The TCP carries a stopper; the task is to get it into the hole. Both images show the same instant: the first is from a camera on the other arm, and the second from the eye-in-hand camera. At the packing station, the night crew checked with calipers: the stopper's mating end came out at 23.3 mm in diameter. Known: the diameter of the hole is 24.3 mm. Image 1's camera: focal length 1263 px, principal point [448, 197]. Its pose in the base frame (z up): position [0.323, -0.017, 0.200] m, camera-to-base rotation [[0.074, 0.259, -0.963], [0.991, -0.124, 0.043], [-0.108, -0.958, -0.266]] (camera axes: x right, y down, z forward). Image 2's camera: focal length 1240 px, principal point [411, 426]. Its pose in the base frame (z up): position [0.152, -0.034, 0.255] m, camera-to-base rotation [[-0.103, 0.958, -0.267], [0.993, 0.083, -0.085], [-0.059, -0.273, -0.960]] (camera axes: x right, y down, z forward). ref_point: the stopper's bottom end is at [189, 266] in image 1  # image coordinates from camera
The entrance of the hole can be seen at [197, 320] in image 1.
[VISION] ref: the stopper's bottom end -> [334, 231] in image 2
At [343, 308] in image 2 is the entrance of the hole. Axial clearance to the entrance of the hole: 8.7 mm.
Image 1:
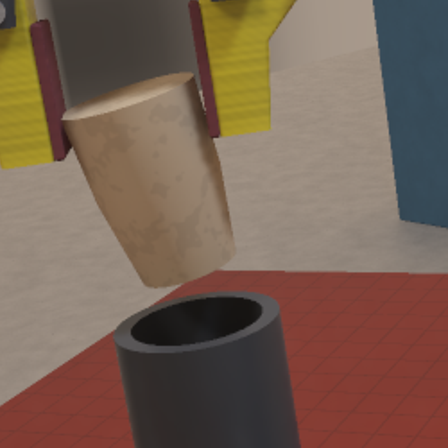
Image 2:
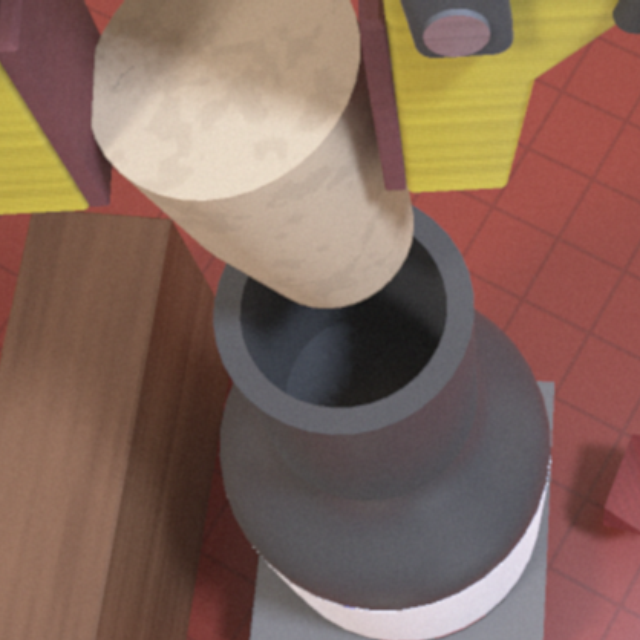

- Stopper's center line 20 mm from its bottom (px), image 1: [153, 167]
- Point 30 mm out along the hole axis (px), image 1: [170, 163]
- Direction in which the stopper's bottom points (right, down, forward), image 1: [0.27, 0.92, 0.29]
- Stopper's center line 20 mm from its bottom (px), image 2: [274, 145]
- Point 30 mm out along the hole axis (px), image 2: [306, 190]
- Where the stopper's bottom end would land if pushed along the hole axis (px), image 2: [343, 263]
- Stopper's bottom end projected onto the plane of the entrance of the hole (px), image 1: [197, 310]
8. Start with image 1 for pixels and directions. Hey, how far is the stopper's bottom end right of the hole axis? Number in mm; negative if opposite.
0.3
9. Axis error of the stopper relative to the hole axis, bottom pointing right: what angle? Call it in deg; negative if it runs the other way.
10
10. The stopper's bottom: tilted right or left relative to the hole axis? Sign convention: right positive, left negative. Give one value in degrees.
10
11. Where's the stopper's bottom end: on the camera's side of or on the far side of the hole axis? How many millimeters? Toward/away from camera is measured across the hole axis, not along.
Far side, 5.7 mm
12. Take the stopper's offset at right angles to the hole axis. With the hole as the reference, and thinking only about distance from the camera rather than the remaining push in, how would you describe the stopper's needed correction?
Closer to the camera
